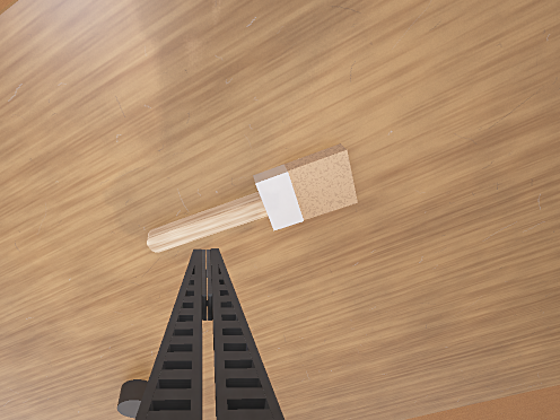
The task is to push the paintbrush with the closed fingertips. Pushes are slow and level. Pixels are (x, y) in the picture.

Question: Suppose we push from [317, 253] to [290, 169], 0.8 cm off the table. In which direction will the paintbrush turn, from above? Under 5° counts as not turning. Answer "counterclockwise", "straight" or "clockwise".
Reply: counterclockwise
